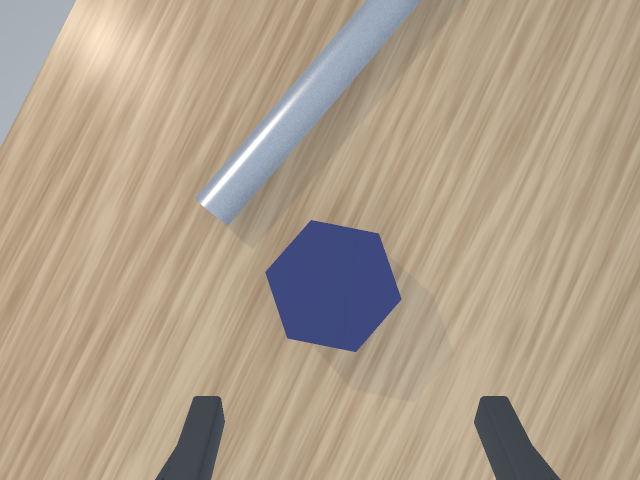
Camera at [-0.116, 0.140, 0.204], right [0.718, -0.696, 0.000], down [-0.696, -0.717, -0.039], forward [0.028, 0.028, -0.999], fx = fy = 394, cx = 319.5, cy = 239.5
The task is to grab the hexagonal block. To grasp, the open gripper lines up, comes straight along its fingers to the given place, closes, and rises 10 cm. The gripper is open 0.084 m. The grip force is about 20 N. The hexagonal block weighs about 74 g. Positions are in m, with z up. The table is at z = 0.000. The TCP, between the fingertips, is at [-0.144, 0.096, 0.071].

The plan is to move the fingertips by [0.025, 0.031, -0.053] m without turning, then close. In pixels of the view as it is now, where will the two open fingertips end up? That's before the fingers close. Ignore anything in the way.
[244, 279] and [422, 279]

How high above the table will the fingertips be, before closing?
0.018 m

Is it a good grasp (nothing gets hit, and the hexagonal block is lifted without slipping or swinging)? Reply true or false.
true
